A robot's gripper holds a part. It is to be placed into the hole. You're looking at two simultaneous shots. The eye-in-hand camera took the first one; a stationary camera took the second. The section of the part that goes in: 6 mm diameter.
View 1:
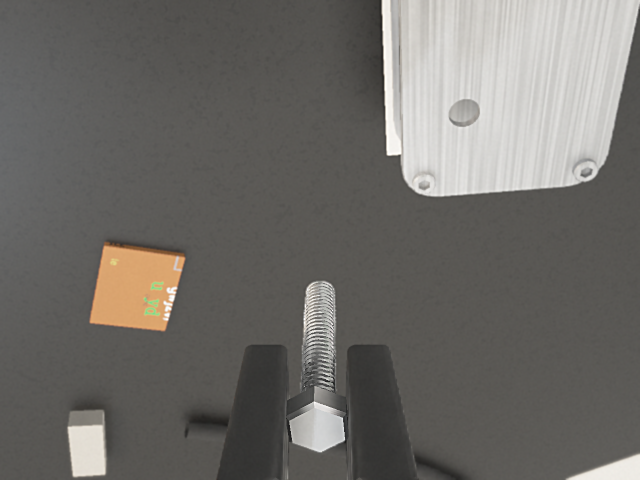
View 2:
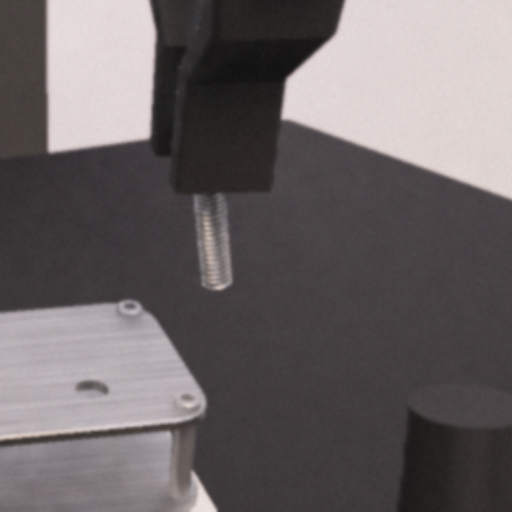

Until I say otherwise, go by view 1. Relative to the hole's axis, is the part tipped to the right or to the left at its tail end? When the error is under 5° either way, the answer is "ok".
ok

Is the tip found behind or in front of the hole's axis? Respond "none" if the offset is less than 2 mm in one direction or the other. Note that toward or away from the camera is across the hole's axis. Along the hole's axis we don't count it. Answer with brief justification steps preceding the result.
View 1: tip at (320, 292), hole at (464, 113)
View 2: tip at (216, 282), hole at (92, 389)
Let g be the gap along the axis, d the offset away from view 1's camera, and s the offset to the right in view 1
s ≈ -37.3 mm
In view 1 it looks 22.9 mm out along the axis: 0.51 g + 0.84 d + 0.19 s = 22.9
In view 2 it looks 23.0 mm out along the axis: 0.85 g + 0.23 d + 0.48 s = 23.0
Solving: g = 46.0 mm, d = 7.8 mm
So: behind

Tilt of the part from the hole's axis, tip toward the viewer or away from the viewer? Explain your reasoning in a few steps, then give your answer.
If it were straight, the part would be seen about 43° from end-on
It's seen about 34° from end-on
Its tail end leans 43 - 34 = 9° toward the viewer, so its tip points away from the viewer
So: away
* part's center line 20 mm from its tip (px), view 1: (318, 356)
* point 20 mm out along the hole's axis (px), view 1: (480, 157)
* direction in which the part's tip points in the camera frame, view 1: [0.02, -0.51, 0.86]
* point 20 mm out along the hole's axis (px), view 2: (96, 311)
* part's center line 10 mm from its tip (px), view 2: (213, 238)
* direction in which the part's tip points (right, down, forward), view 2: [0.16, 0.89, 0.42]
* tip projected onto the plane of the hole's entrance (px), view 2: (198, 476)
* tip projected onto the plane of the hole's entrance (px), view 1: (319, 167)

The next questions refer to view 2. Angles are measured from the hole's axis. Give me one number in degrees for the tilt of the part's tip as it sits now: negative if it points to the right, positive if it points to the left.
-9°

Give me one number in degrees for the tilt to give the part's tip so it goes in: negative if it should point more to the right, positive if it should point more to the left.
+9°

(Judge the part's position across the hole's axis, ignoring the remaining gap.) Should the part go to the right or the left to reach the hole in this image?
The left

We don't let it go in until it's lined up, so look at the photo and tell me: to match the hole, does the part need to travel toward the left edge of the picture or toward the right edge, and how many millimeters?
Toward the left edge, 24.1 mm
